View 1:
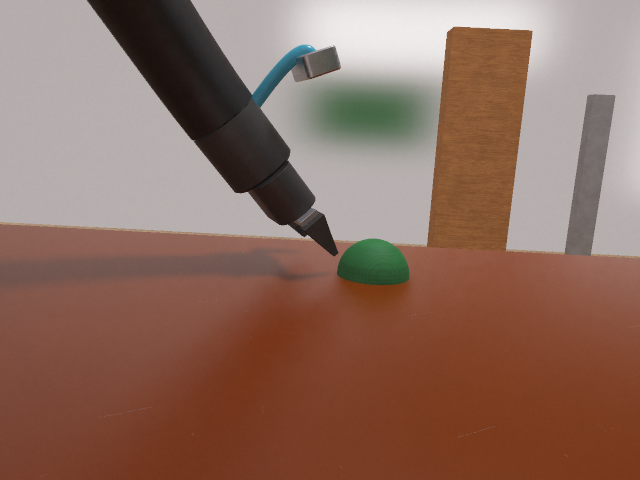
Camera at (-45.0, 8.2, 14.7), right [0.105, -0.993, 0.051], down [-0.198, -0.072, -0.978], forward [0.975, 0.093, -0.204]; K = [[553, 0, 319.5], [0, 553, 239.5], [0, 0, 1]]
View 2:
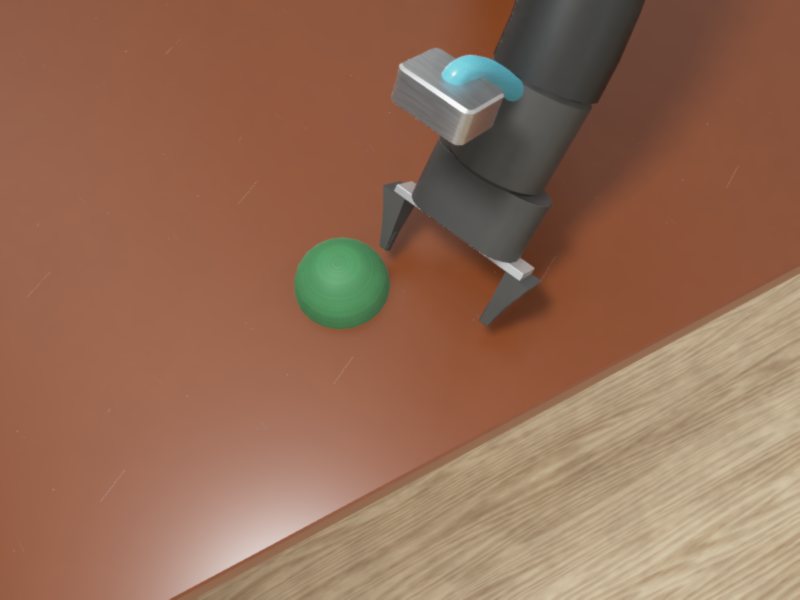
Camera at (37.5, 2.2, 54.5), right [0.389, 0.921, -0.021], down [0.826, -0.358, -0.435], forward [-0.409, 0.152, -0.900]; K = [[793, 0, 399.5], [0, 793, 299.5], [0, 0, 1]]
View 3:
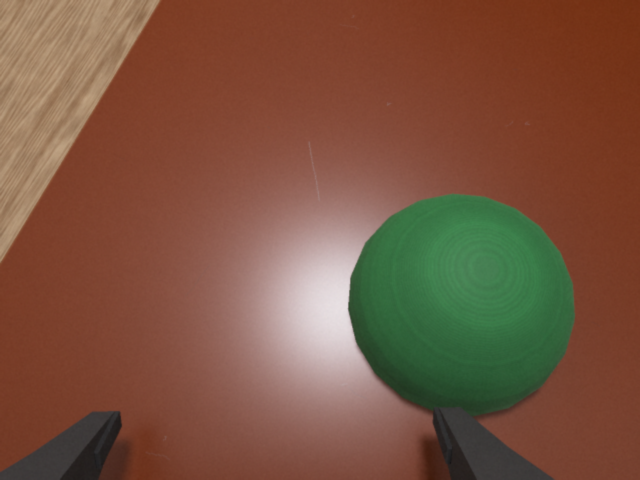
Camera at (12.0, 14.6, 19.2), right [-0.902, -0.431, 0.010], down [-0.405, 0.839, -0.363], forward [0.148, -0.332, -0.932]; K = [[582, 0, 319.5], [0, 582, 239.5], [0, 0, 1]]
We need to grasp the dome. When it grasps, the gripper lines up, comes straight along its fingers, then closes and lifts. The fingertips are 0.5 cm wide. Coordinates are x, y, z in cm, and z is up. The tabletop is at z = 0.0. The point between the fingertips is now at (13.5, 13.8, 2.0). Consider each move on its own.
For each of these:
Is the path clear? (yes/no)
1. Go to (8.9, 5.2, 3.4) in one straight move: no
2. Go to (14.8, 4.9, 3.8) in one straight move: no
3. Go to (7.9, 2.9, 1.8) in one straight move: no
